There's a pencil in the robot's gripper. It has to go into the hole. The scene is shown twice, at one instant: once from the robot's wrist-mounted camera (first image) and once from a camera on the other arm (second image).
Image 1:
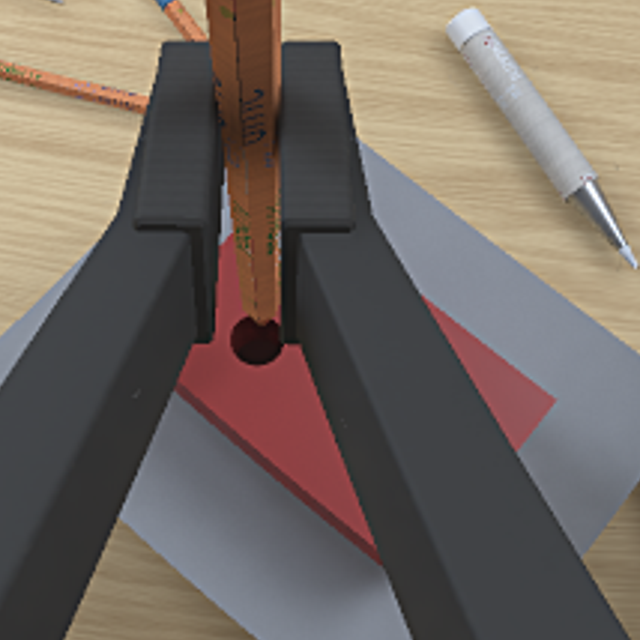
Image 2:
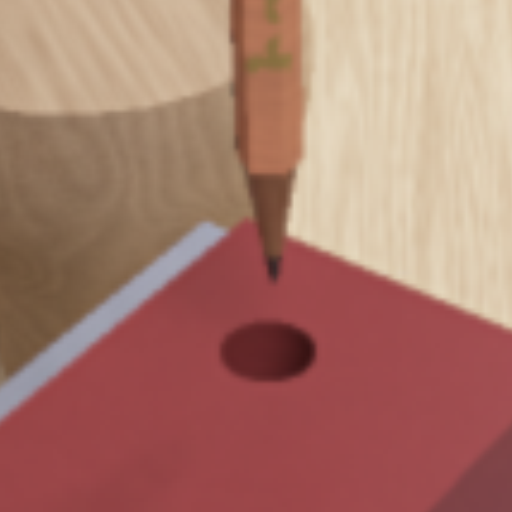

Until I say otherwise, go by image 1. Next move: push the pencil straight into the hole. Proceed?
Yes. It's lined up and straight, so push it straight in.
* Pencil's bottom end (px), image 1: (262, 324)
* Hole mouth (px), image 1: (257, 339)
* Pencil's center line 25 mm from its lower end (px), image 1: (260, 291)
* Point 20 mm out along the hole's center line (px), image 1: (255, 316)
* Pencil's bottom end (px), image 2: (274, 281)
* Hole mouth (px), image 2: (268, 351)
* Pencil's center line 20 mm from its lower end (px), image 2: (269, 126)
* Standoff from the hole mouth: 11 mm
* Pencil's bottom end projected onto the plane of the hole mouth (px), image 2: (276, 357)
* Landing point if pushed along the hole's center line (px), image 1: (263, 336)
